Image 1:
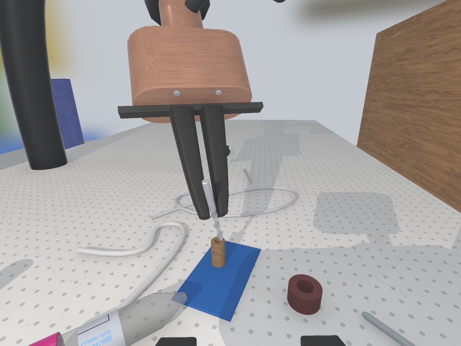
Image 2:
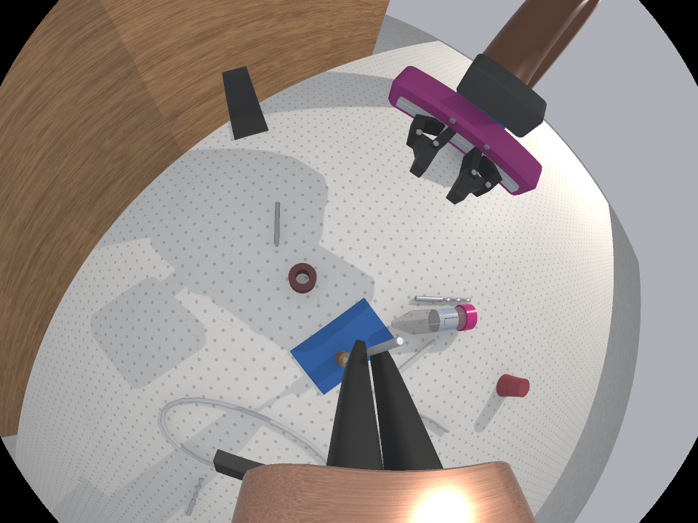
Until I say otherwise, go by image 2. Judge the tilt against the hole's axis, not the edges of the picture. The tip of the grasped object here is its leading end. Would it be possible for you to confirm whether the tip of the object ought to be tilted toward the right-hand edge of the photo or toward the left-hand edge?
It ought to be tilted toward the right-hand edge.
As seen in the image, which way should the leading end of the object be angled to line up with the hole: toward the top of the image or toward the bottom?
top
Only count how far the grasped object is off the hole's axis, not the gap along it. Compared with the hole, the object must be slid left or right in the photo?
Right
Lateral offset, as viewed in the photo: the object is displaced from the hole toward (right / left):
Left
